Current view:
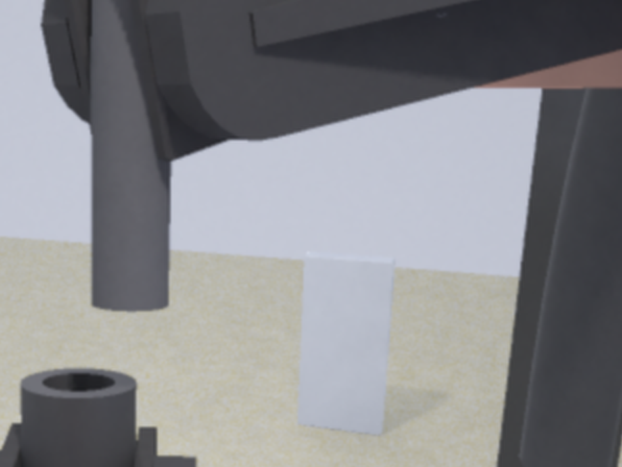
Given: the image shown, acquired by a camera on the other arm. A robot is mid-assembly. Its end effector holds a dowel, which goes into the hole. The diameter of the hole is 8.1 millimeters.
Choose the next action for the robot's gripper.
Shift the dowel 0.0053 m left and 0.0064 m away from the camera. Then push it straight in.
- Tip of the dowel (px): (129, 304)
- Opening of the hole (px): (78, 382)
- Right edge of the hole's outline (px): (115, 382)
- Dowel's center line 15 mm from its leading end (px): (131, 154)
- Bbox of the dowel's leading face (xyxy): [90, 298, 168, 311]
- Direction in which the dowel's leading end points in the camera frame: [-0.01, 0.98, 0.21]
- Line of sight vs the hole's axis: 75°
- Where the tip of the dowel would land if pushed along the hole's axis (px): (128, 397)
